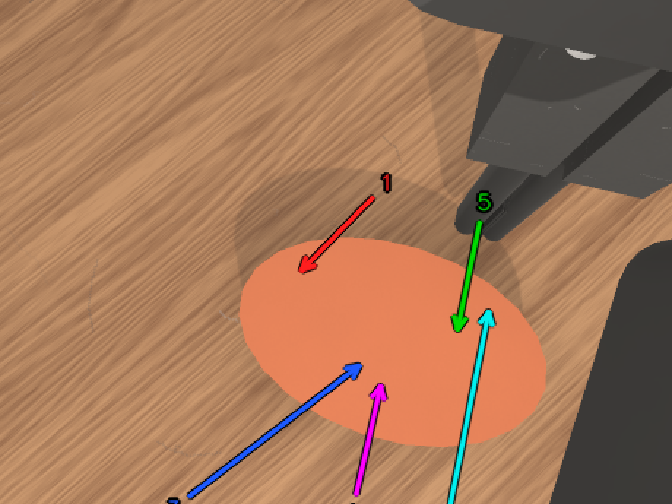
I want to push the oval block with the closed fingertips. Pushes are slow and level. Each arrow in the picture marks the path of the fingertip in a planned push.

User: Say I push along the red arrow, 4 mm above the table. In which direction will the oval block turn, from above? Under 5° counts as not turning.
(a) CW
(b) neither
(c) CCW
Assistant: c
